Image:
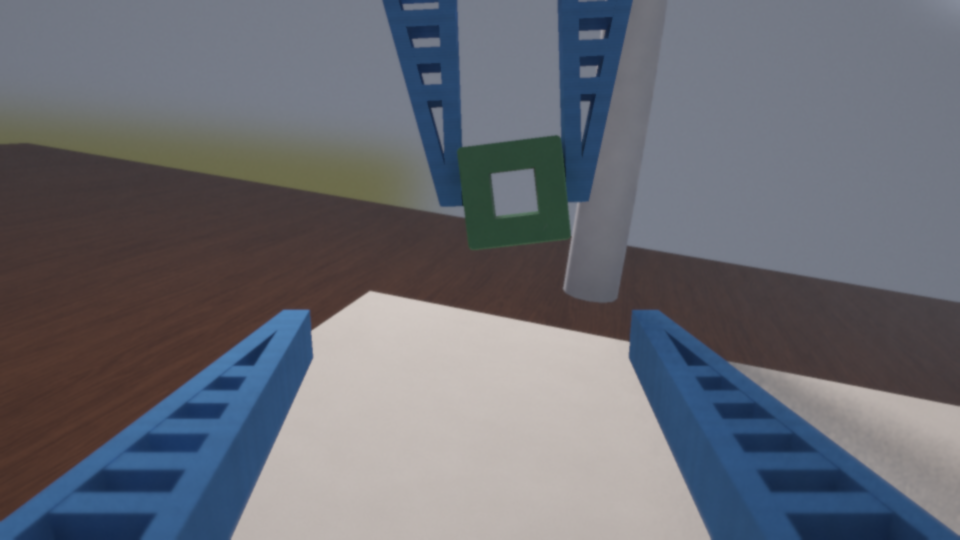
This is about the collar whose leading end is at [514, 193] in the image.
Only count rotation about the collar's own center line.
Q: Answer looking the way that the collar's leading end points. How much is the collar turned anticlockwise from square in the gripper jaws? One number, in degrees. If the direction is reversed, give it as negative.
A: -5
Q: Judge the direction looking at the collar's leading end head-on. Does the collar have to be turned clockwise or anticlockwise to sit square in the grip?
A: Clockwise
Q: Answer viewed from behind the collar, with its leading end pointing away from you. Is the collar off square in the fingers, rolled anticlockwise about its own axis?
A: No
